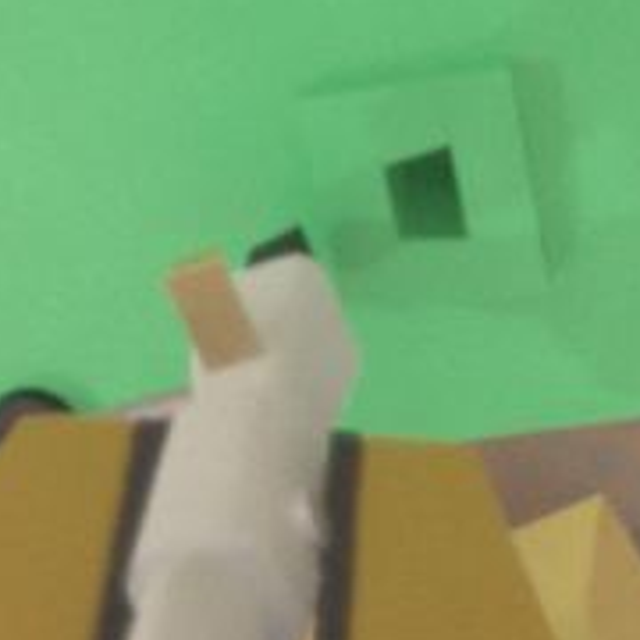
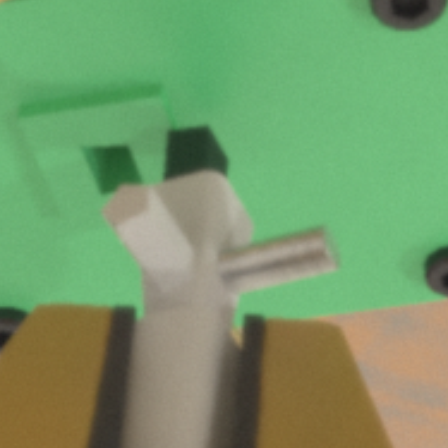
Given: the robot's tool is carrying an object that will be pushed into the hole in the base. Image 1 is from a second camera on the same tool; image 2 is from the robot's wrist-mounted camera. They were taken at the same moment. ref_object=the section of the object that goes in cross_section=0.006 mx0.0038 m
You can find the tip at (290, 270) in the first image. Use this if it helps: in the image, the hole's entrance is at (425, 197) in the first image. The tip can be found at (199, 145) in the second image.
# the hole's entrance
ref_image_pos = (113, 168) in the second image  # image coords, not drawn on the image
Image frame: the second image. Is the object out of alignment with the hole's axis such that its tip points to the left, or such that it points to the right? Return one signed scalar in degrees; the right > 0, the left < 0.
0
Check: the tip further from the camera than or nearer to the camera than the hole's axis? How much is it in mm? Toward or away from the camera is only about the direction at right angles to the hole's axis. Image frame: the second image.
Nearer, 5.7 mm
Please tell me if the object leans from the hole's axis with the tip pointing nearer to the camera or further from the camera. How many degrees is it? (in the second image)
Nearer, 1 degree
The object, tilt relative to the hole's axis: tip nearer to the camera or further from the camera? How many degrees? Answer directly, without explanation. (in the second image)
Nearer, 1 degree
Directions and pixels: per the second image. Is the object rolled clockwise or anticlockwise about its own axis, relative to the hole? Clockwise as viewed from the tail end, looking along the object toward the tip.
Anticlockwise
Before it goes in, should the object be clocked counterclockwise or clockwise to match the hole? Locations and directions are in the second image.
clockwise
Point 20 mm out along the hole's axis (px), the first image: (408, 359)
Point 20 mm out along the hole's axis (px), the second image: (93, 336)
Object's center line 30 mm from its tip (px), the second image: (180, 425)
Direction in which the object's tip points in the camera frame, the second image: [-0.01, -0.73, 0.68]
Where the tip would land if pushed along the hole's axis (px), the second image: (200, 132)
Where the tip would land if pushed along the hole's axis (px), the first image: (293, 257)
